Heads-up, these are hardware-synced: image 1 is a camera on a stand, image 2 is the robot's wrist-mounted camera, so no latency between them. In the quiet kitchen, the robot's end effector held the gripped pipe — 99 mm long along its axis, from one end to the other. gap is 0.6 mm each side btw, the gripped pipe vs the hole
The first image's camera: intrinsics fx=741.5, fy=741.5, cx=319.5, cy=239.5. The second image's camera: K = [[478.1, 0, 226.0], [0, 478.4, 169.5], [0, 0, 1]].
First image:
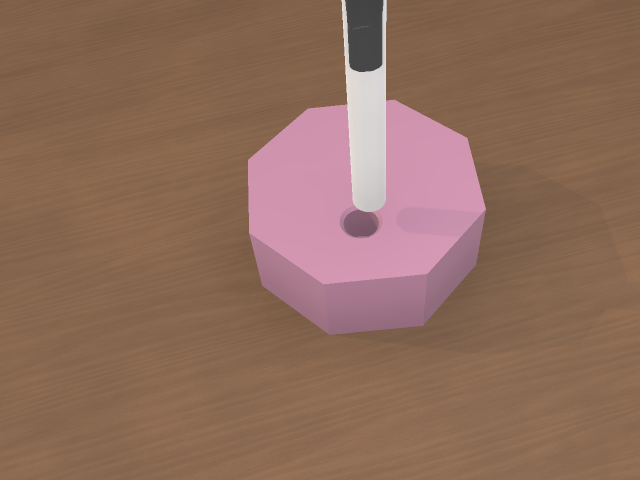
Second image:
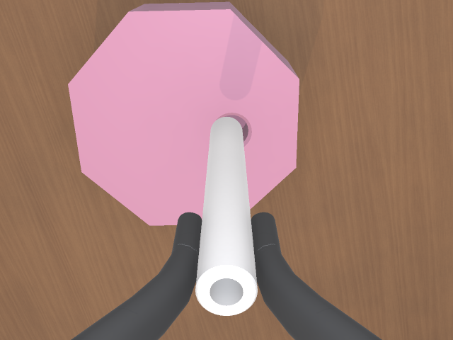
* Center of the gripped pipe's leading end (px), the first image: (369, 198)
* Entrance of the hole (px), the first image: (361, 221)
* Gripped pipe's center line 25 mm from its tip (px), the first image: (368, 153)
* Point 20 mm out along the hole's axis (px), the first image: (359, 187)
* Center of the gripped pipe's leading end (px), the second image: (226, 132)
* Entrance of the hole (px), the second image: (231, 132)
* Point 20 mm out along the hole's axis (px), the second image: (232, 149)
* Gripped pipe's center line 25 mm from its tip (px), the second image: (226, 155)
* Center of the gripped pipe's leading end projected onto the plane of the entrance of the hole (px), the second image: (226, 123)
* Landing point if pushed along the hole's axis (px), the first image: (369, 215)

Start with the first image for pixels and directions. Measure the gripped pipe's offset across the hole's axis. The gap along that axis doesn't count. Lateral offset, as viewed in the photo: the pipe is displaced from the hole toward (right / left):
Right

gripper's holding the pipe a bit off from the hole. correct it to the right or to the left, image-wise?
to the left

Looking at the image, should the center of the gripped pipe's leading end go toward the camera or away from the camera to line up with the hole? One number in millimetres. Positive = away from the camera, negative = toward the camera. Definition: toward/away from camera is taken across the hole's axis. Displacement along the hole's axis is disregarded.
-2.4

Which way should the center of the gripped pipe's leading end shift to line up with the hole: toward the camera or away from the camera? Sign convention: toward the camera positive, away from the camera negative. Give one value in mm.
2.4
